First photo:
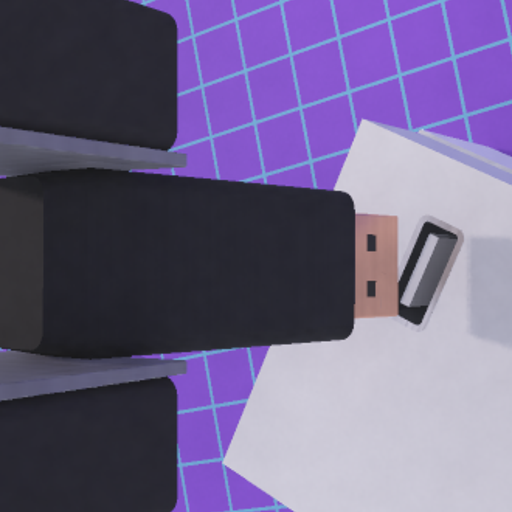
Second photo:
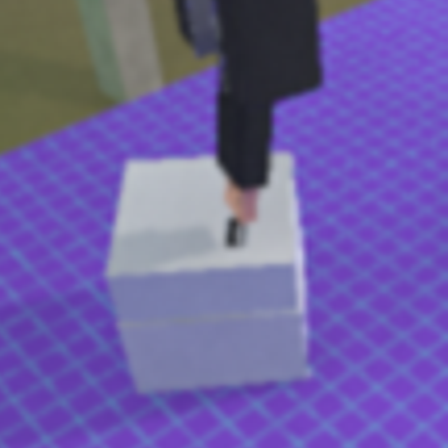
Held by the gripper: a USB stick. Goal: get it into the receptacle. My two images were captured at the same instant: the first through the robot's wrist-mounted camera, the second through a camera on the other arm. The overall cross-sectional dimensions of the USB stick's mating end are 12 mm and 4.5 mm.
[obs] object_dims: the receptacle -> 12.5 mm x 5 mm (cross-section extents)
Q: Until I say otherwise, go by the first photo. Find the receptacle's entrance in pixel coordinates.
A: (422, 273)
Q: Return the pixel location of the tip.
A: (383, 266)
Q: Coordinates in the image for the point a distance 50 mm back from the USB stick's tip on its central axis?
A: (48, 263)
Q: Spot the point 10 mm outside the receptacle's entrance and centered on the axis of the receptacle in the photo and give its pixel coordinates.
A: (388, 274)
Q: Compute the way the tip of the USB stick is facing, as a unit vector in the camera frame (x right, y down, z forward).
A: [0.65, 0.01, 0.76]
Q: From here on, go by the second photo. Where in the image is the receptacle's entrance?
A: (236, 232)
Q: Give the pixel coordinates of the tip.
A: (240, 211)
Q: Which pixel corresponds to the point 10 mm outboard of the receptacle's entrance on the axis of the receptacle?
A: (231, 204)
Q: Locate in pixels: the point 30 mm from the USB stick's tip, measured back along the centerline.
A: (244, 114)
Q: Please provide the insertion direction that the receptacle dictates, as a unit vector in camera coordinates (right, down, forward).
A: [-0.03, 0.74, 0.67]
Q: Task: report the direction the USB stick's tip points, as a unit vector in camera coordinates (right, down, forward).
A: [-0.16, 0.78, 0.60]
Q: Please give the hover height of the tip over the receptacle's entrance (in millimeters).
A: 7.3 mm
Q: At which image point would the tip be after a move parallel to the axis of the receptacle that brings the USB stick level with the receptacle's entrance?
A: (243, 231)
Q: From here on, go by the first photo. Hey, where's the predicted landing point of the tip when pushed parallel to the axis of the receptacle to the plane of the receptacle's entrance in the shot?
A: (408, 265)
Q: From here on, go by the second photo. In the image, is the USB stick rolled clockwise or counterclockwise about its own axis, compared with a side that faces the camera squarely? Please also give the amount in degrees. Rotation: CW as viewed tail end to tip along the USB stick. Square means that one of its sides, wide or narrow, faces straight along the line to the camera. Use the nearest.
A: Hard to tell from this view: somewhere between 15° counterclockwise and 51° counterclockwise. A closer look or another angle would help.
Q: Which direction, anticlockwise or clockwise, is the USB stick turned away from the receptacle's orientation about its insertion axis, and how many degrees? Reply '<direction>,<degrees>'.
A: anticlockwise,25
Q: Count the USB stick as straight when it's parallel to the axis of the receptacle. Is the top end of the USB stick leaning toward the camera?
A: No
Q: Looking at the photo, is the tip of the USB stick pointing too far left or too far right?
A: It's pointing too far left.
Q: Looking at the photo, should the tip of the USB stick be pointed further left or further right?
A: It should be pointed further right.
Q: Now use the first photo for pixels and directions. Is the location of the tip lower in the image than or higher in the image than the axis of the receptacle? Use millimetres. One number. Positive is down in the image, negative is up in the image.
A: -1.0
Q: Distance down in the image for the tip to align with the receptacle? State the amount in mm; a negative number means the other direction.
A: +1.0
